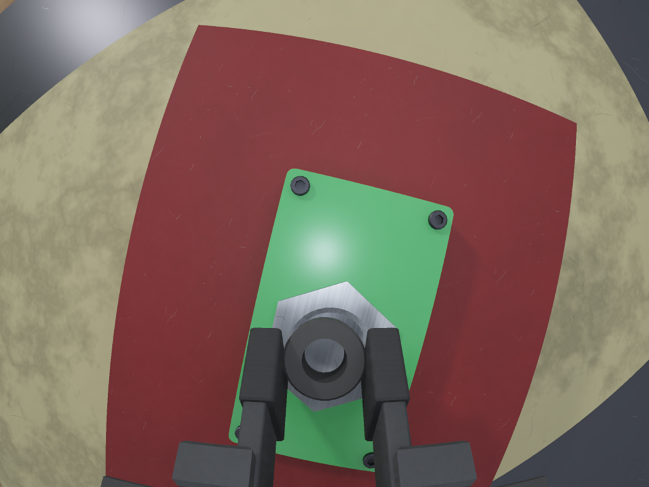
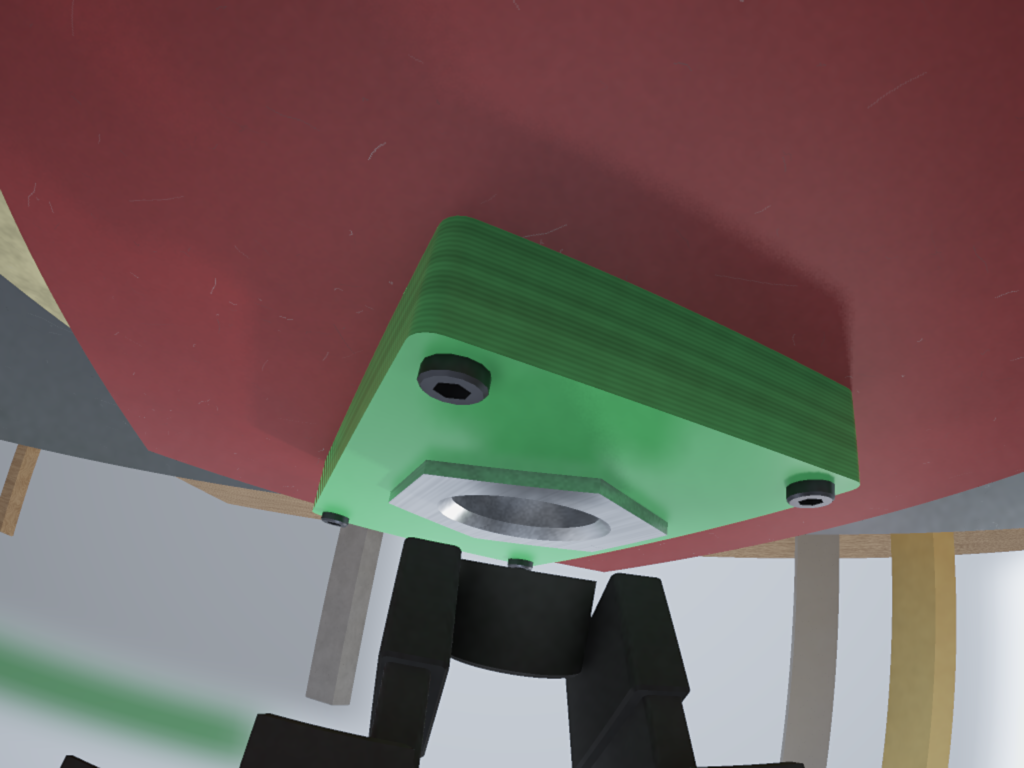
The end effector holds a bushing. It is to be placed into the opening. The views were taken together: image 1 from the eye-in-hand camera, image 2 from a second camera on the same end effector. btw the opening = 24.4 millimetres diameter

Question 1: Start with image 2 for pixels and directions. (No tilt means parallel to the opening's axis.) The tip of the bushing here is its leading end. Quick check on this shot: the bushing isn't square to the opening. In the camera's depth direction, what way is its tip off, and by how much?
Toward the camera, 8°
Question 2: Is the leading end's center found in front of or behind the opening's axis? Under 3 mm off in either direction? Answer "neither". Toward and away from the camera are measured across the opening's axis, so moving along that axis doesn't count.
neither
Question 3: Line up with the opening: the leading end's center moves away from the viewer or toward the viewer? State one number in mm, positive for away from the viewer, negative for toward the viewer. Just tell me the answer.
-1.2
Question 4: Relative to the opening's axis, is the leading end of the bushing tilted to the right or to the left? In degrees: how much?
right, 1 degree
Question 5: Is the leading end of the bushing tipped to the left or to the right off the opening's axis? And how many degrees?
right, 1 degree
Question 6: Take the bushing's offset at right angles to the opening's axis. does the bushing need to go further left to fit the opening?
yes
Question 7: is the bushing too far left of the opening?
no
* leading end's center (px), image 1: (324, 353)
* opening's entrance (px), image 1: (330, 349)
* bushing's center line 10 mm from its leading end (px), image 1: (324, 357)
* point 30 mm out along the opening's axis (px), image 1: (332, 380)
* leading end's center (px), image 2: (526, 570)
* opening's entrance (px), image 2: (523, 521)
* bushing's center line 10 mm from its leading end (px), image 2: (516, 630)
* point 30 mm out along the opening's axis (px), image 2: (494, 704)
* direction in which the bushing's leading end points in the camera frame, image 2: [0.17, -0.93, 0.31]
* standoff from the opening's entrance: 7.8 mm
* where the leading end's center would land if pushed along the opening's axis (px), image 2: (533, 524)
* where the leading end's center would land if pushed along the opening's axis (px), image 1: (324, 346)
